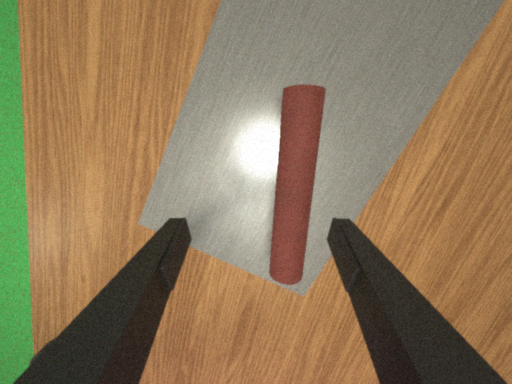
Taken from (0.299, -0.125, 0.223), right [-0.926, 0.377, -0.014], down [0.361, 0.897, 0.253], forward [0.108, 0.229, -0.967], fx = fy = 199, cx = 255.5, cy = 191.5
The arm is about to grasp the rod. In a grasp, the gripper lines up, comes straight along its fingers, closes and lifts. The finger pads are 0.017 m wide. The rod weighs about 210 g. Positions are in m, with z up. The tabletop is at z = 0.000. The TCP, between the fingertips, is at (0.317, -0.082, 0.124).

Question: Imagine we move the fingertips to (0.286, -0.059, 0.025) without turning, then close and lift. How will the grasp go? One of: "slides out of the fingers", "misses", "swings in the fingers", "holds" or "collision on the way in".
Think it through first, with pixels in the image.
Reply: Open fingertips: (257, 196) and (331, 196)
Their height above the table: 0.025 m
Way in: clear.
The fingers overlap it by 0.018 m from their tips.
Width at the pads: 0.038 m
Once gripped, the pads press on it about 5° from head-on.
Weight: about 210 g
Center of mass: (293, 192)
The pads can hold that.
Answer: holds

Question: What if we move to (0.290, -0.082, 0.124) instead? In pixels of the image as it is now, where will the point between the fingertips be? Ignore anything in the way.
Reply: (304, 211)

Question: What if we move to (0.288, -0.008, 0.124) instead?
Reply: (347, 316)
